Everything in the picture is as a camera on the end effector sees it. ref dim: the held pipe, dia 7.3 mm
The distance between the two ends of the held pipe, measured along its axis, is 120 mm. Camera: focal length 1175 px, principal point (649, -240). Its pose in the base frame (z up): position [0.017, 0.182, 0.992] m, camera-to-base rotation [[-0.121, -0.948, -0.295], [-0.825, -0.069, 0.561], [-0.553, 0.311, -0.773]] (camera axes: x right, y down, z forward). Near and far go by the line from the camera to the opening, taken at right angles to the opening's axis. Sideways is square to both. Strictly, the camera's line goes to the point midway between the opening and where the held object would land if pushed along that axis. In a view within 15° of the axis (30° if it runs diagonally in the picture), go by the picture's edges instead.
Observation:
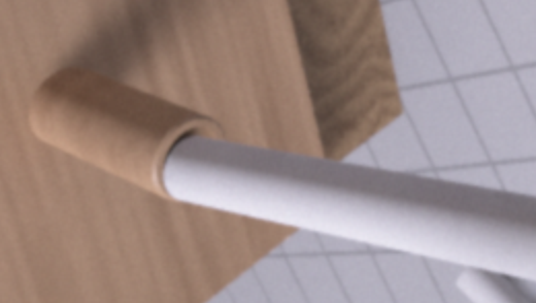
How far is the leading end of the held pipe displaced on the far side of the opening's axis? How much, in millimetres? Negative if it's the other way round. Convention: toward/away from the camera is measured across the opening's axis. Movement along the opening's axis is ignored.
-9

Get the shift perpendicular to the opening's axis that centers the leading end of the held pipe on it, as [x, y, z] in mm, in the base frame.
[-6.7, 0.0, -6.6]

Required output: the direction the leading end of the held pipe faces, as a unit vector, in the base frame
[-0.12, 0.99, 0.06]

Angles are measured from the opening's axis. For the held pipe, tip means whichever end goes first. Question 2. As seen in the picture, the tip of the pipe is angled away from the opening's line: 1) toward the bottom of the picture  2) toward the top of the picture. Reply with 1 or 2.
1

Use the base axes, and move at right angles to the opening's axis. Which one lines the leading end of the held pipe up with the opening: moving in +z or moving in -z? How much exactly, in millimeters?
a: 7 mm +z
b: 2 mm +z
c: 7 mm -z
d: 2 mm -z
c

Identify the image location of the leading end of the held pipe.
(191, 168)

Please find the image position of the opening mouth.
(191, 158)

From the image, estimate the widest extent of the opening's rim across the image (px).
70 px

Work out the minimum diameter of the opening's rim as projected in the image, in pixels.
48 px

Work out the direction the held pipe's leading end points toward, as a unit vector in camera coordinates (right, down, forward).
[-0.83, 0.06, 0.55]

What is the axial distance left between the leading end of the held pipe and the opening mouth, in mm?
12 mm

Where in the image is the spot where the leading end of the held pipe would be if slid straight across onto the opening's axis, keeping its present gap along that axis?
(247, 182)
